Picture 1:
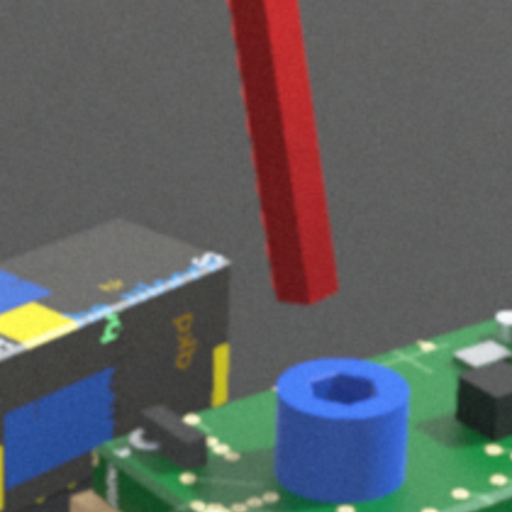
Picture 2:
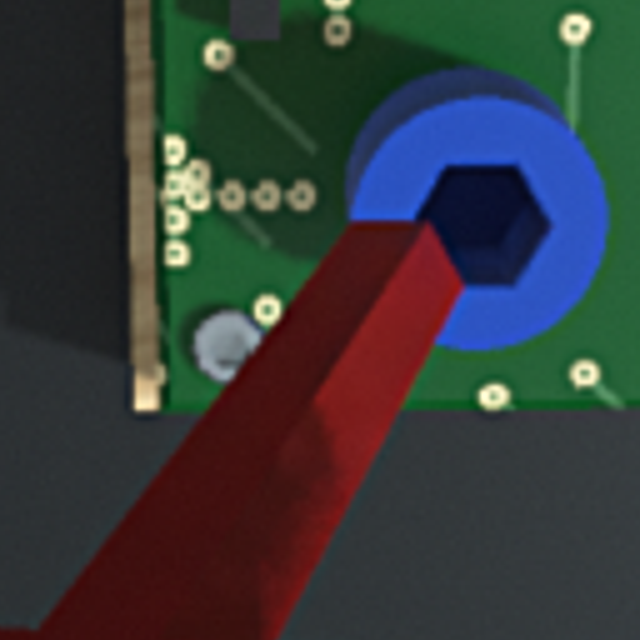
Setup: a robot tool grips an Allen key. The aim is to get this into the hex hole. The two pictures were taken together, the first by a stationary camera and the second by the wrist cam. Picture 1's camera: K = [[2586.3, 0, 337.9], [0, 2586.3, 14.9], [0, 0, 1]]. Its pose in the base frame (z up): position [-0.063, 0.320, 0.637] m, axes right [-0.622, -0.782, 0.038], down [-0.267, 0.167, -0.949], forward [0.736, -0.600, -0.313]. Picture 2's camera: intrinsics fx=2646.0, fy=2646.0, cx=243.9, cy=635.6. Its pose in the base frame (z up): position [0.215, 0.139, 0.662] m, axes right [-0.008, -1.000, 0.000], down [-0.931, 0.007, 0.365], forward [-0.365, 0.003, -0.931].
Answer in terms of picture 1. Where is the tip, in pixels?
(306, 290)
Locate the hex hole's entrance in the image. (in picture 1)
(342, 388)
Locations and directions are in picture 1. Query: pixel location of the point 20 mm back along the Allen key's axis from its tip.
(285, 154)
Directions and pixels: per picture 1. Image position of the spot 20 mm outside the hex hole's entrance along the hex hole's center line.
(348, 248)
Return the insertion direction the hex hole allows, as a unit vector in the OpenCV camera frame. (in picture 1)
[-0.04, 0.95, 0.31]
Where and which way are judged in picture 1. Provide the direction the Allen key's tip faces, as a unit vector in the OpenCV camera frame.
[0.12, 0.90, 0.42]
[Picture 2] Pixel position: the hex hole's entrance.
(479, 225)
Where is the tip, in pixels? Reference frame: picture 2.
(391, 282)
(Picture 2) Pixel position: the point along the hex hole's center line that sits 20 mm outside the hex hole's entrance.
(506, 298)
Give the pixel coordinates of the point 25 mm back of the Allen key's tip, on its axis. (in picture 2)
(321, 390)
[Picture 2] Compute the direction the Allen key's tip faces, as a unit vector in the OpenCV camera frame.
[0.20, -0.36, 0.91]
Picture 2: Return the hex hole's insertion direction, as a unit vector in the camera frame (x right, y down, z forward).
[0.00, -0.37, 0.93]
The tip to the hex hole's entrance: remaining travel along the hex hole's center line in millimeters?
15.8 mm
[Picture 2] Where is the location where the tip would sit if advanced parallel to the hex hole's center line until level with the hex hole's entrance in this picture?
(379, 226)
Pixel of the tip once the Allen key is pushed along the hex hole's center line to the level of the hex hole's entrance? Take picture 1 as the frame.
(301, 401)
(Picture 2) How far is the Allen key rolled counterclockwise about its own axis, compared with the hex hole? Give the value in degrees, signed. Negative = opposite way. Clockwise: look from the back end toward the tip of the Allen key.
0
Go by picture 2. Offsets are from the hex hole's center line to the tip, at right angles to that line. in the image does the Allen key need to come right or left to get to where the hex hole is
right
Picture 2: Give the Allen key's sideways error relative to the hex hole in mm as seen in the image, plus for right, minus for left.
-6.8 mm
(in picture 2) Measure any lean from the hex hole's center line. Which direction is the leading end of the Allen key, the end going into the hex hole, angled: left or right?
right
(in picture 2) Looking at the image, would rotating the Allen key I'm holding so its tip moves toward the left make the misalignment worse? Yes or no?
No
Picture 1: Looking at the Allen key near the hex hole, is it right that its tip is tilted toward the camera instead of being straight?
No
